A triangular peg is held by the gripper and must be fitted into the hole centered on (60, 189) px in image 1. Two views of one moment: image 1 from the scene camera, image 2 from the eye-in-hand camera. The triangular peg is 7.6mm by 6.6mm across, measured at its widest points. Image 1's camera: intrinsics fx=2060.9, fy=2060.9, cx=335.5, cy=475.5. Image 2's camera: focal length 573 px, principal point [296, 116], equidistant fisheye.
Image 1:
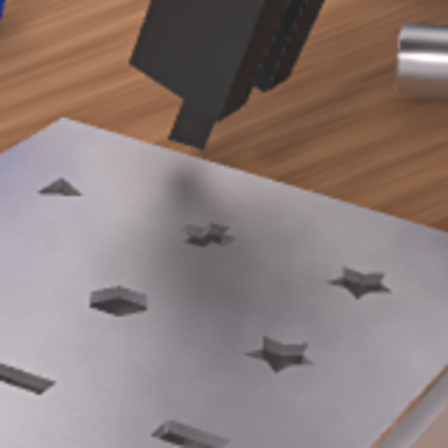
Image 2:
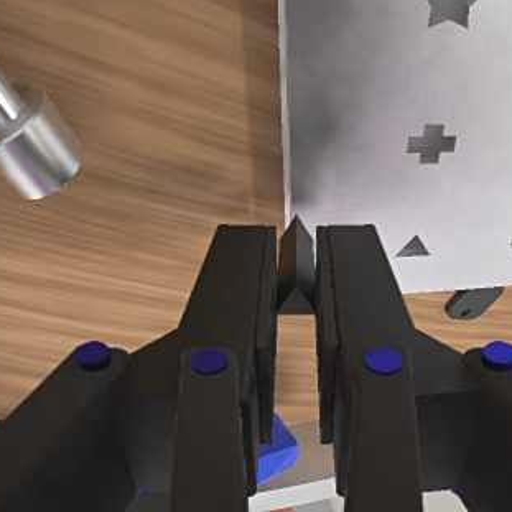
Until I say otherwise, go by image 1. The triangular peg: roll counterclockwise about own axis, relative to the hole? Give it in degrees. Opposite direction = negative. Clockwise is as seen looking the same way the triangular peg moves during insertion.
-1
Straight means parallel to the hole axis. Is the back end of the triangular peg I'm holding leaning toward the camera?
Yes.
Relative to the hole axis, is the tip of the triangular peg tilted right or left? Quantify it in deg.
16° left
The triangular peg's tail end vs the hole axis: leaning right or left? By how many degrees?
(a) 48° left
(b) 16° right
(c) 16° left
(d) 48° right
b
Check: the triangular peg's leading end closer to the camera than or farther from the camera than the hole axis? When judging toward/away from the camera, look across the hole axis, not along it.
Farther
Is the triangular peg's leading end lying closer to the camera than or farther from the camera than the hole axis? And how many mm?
19.3 mm farther
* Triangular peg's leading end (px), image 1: [185, 139]
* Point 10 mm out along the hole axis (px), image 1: [62, 141]
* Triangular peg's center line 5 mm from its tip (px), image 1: [194, 118]
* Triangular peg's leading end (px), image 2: [296, 231]
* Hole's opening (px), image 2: [413, 249]
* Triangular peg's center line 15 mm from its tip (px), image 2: [296, 266]
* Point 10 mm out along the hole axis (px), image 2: [420, 280]
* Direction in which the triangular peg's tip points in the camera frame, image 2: [0.00, -0.29, 0.96]
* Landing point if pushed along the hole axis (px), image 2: [296, 219]
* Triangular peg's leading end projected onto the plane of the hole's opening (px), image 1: [184, 156]
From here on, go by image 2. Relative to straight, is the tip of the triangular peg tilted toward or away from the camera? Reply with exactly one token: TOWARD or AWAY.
AWAY
